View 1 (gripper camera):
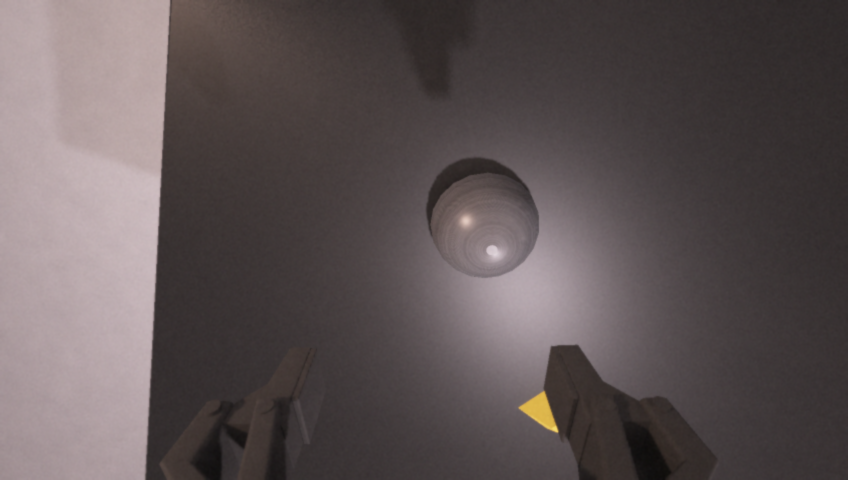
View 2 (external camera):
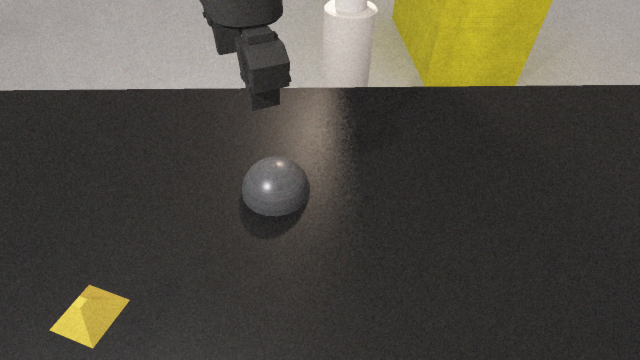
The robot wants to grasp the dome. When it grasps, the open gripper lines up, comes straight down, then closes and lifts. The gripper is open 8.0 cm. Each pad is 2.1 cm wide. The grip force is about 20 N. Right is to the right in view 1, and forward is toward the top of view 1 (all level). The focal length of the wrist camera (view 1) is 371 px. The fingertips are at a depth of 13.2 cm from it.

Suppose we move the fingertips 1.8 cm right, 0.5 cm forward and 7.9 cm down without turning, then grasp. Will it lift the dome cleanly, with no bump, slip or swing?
No

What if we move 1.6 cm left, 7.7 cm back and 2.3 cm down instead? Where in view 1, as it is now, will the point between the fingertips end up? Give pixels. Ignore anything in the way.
(399, 443)

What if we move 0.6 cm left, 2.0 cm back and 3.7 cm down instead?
(419, 339)

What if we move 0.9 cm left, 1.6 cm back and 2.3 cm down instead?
(412, 353)

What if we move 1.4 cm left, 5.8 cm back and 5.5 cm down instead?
(406, 368)

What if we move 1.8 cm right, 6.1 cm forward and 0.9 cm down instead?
(494, 197)

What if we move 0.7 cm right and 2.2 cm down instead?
(448, 326)

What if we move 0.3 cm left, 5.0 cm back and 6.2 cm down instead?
(425, 349)

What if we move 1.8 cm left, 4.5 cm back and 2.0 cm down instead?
(392, 406)
